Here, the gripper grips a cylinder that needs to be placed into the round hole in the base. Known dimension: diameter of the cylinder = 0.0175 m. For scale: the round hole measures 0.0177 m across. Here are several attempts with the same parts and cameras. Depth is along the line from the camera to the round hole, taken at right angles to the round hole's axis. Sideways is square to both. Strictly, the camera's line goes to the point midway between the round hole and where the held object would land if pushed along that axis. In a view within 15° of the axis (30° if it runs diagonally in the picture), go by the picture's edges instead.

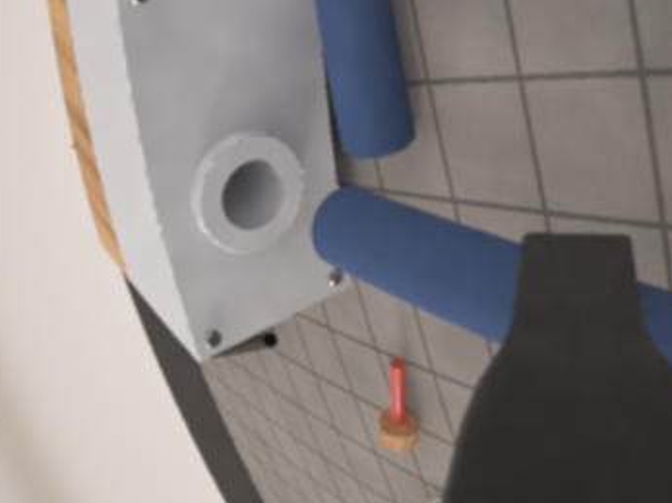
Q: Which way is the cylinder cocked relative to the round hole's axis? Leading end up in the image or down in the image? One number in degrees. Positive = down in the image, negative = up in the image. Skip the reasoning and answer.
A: 4

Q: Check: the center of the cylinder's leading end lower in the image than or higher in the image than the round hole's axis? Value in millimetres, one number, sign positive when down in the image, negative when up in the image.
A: -5

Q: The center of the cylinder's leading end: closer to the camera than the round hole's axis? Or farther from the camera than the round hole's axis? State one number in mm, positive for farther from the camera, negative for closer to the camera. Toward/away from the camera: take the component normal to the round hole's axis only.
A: 3

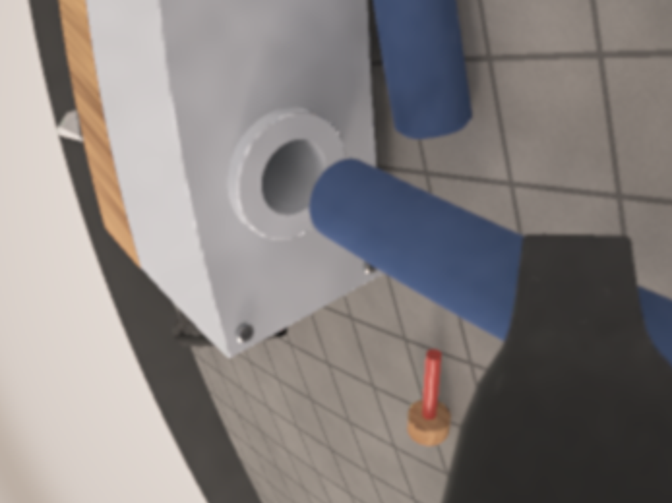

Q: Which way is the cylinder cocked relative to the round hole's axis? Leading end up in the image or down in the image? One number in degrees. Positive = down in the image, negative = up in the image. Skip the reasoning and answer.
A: 0

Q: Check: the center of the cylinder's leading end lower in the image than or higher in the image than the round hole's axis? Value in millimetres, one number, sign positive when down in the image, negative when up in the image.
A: -1

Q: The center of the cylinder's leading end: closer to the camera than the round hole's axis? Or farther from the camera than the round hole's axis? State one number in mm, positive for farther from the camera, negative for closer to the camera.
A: 1

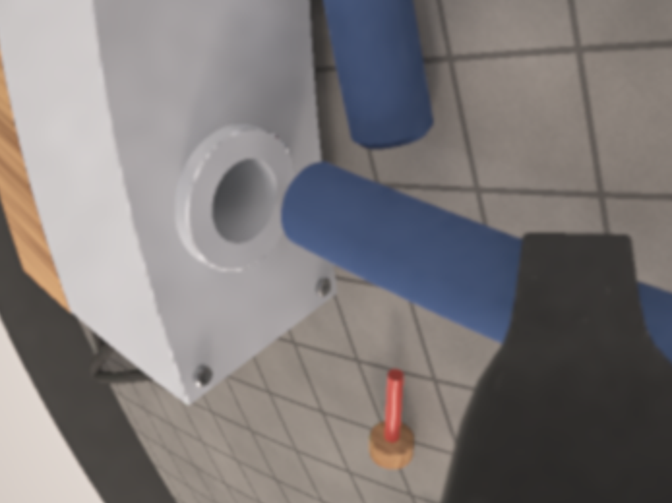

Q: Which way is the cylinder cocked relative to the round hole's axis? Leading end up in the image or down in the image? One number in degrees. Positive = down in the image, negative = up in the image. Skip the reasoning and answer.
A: -3

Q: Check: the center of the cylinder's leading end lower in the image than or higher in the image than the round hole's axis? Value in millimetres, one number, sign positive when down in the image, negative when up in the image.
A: -5

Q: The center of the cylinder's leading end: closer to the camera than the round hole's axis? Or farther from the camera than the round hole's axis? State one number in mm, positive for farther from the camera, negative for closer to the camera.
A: 6

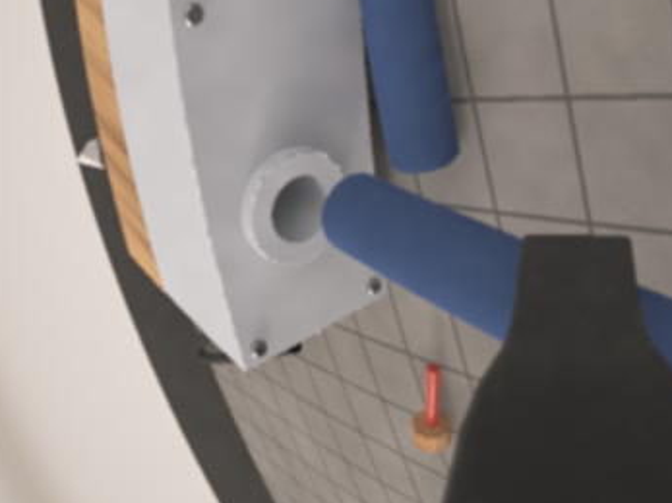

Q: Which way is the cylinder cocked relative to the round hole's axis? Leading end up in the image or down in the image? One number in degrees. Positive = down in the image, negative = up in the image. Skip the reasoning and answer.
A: 0

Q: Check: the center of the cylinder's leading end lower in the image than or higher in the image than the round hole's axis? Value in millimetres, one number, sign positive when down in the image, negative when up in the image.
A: -6

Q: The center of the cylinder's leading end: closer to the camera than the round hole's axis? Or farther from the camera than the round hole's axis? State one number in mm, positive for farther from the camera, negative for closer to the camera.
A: -8

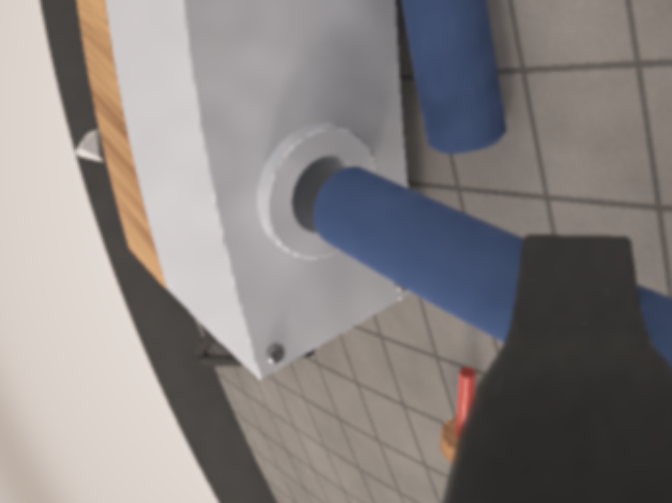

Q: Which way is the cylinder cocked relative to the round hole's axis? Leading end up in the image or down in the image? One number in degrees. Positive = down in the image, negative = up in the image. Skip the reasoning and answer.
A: 0

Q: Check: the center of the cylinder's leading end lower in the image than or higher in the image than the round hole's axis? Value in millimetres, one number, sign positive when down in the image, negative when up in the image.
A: 0

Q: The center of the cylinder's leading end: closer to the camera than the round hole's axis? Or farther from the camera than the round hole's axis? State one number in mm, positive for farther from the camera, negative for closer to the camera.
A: 0

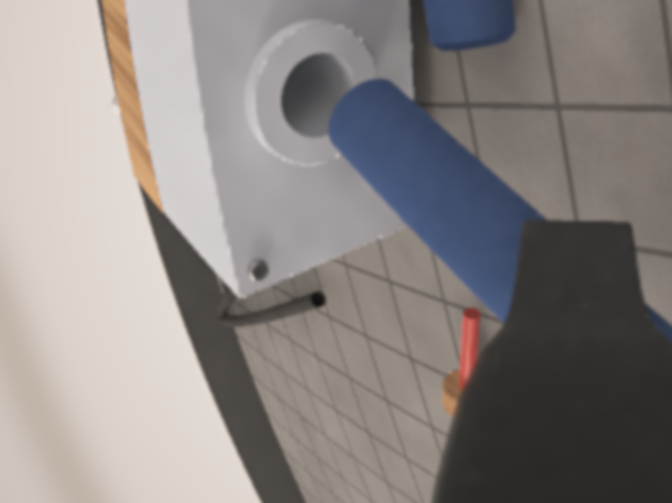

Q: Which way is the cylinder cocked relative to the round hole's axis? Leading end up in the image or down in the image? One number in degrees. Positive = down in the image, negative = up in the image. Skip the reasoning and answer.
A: -15

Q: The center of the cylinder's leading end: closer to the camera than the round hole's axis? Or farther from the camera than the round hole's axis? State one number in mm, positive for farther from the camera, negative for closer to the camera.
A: 7

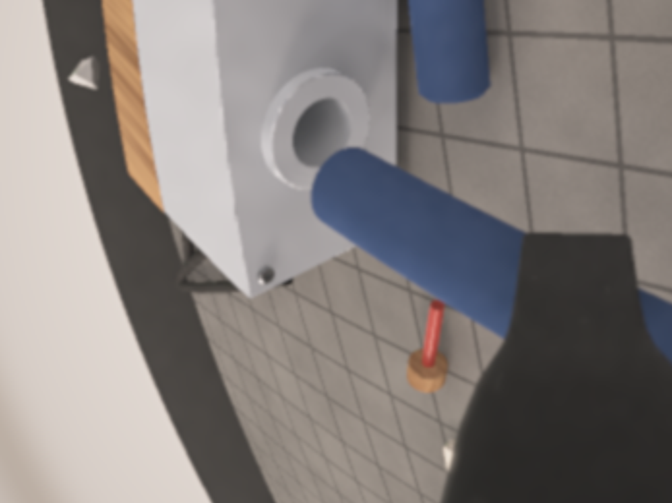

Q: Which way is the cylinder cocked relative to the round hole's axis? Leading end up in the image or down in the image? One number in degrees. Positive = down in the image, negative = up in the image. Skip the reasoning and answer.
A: 1

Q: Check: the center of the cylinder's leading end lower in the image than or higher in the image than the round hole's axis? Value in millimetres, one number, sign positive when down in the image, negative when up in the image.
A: 8

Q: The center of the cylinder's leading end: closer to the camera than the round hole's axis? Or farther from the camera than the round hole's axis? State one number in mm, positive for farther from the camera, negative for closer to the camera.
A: -9

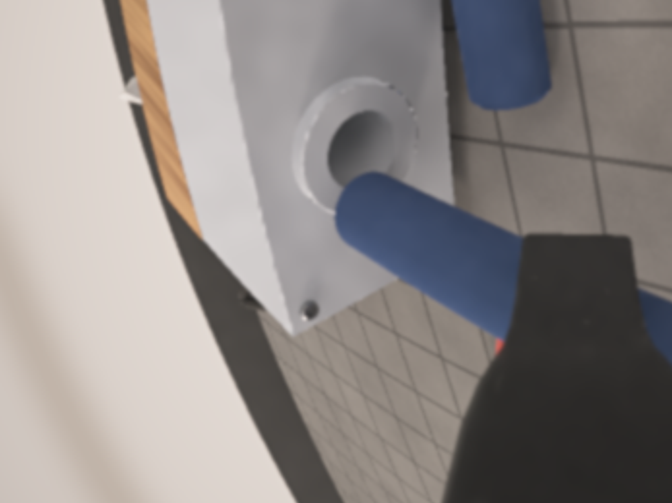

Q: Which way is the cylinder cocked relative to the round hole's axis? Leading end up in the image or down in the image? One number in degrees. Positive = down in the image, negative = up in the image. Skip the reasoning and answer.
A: 3

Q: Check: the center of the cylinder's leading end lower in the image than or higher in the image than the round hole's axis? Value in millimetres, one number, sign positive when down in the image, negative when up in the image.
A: 10

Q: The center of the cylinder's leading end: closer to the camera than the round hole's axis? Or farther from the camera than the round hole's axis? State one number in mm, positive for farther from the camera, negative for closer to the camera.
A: 8
